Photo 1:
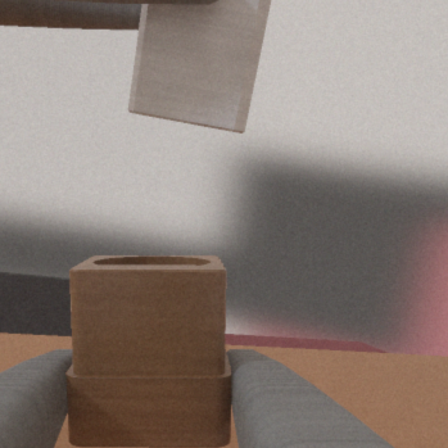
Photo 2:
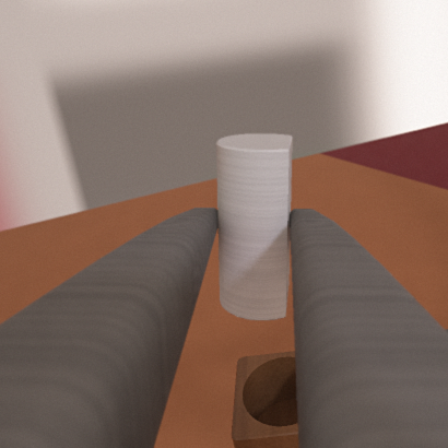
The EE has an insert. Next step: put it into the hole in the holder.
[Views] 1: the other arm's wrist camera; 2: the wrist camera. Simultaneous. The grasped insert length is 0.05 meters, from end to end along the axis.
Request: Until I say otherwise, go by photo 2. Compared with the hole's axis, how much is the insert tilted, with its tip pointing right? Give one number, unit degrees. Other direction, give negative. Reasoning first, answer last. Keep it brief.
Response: Tip at [263, 298]
50 mm back along its center line: [264, 141]
If it were straight, that would be at [237, 151]
The difference has a component of 28.6 px right
At about 3.6 px/mm, that's 28.6 / 3.6 = 7.9 mm
Its back end leans asin(7.9 / 50) = 9° that way, so its tip points left
Answer: -9
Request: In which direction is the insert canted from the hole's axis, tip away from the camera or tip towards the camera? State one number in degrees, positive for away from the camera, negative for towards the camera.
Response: -9
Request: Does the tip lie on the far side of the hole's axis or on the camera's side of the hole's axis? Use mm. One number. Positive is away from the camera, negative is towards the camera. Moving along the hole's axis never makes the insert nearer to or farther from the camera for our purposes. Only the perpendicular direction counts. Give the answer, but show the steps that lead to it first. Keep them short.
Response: Photo 2: tip at [263, 298], hole at [283, 388]
Photo 1: tip at [186, 123], hole at [152, 261]
Let g be the gap along the axis, d the offset away from photo 2's camera, and s the offset to the right in photo 2
s ≈ -1.7 mm
In photo 2 it looks 27.0 mm out along the axis: 0.66 g + 0.75 d + 0.01 s = 27.0
In photo 1 it looks 31.5 mm out along the axis: 0.99 g + 0.01 d - 0.1 s = 31.5
Solving: g = 31.6 mm, d = 8.2 mm
Answer: 8.2
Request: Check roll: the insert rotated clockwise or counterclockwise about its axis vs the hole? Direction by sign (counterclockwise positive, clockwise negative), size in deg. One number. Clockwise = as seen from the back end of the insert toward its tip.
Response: -4
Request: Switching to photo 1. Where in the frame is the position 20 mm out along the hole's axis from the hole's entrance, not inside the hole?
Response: [151, 174]
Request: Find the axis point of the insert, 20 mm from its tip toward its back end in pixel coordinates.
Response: [202, 27]
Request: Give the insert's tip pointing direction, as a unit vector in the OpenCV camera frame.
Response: [-0.17, 0.93, 0.32]
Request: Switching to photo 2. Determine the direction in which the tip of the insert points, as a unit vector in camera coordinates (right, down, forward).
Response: [-0.02, 0.96, 0.27]
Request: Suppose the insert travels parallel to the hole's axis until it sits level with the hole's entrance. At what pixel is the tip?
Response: [275, 370]
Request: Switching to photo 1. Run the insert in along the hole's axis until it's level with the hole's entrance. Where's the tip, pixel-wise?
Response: [186, 260]
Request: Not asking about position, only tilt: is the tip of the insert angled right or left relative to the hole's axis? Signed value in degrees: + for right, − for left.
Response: -10
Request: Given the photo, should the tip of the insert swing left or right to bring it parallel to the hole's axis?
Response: right
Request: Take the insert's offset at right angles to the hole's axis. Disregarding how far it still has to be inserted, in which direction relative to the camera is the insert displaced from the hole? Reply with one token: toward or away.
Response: away
